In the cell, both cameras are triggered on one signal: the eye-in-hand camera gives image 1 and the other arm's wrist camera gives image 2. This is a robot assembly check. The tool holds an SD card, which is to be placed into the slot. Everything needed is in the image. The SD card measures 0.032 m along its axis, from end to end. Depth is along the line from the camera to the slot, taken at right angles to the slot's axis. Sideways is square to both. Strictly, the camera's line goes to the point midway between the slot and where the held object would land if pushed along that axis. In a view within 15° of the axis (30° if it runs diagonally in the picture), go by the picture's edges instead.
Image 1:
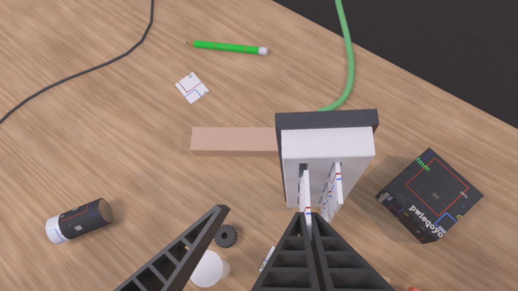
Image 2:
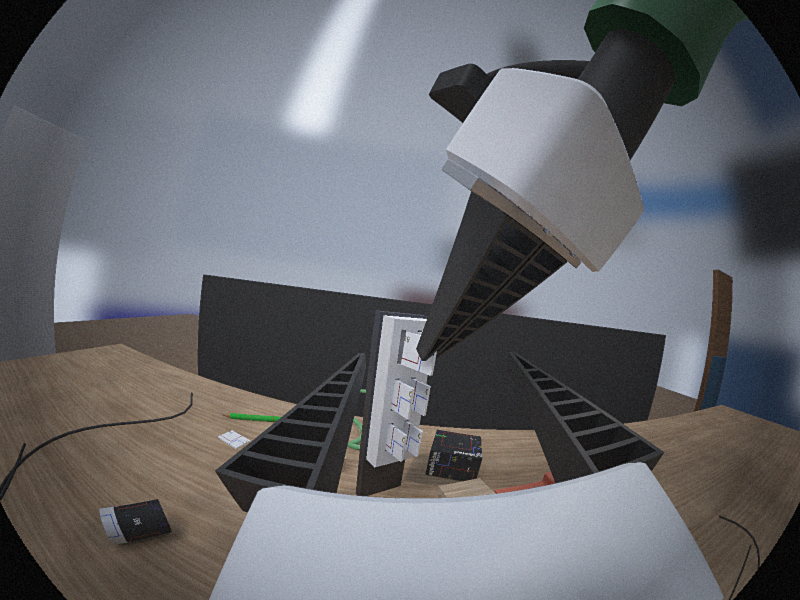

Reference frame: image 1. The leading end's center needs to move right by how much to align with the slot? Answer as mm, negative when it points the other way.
-0.3
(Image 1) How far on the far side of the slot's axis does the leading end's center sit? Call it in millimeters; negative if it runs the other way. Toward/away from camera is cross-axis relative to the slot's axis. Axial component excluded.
0.0
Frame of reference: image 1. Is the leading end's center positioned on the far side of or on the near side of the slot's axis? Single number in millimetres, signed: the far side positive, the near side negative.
0.0
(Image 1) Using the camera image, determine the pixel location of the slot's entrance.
[303, 171]
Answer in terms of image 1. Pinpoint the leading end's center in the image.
[304, 177]
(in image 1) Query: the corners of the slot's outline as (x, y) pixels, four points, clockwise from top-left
[299, 163], [308, 163], [306, 177], [298, 178]
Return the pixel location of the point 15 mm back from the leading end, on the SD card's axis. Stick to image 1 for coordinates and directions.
[305, 206]
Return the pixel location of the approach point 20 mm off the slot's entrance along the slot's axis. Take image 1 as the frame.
[305, 210]
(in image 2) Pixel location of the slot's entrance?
[401, 347]
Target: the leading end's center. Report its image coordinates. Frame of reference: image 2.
[404, 348]
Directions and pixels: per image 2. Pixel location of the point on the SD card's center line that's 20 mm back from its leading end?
[422, 353]
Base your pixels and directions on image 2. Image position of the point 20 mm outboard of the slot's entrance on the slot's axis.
[419, 353]
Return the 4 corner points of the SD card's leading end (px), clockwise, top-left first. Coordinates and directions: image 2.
[406, 331], [408, 332], [403, 364], [400, 364]
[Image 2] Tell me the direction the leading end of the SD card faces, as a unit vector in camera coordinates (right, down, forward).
[-0.59, -0.06, 0.81]
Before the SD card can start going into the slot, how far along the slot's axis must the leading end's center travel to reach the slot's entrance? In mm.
3.2 mm
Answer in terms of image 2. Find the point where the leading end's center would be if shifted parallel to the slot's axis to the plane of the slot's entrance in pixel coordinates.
[402, 347]
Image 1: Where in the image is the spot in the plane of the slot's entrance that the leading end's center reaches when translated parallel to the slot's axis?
[303, 171]
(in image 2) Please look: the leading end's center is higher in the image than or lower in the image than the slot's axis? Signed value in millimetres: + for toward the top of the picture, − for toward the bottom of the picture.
0.1
